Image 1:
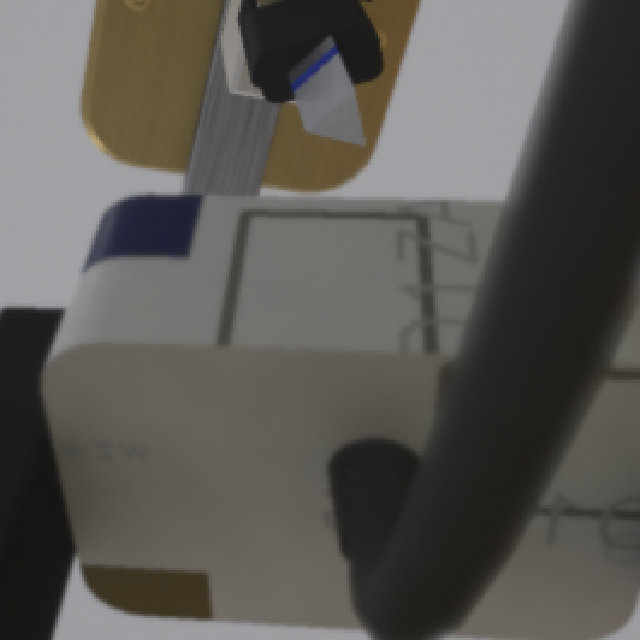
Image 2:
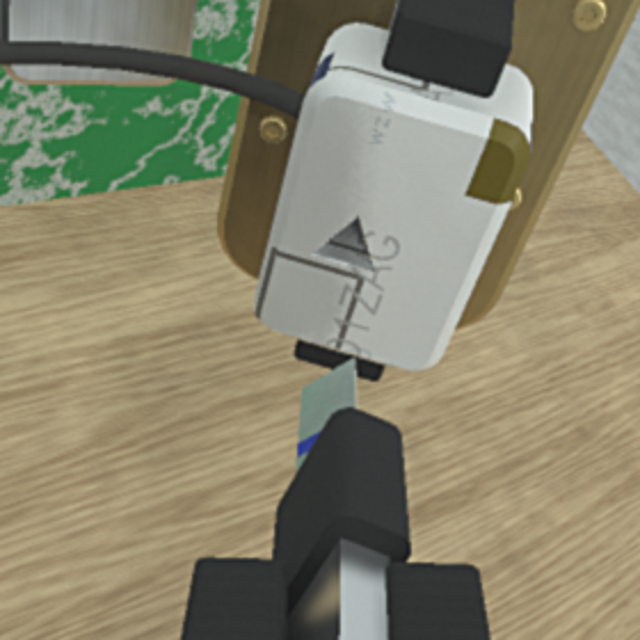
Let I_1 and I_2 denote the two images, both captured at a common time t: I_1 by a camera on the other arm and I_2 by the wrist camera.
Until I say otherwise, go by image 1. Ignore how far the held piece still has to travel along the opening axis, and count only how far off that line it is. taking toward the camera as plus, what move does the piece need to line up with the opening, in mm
+2.7 mm

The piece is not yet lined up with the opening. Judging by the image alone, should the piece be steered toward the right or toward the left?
Toward the right

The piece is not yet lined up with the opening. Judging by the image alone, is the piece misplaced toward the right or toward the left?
Toward the left

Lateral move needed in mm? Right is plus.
3.4 mm

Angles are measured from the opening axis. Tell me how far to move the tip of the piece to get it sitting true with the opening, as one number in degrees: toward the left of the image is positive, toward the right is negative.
10°

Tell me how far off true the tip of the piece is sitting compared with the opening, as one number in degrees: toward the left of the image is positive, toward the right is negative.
-10°

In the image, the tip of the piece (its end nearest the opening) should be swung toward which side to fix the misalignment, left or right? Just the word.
left

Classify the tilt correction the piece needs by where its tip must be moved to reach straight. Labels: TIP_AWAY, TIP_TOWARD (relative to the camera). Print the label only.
TIP_AWAY

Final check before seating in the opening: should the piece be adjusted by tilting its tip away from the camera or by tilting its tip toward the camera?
It should be adjusted by tilting its tip 6° away from the camera.
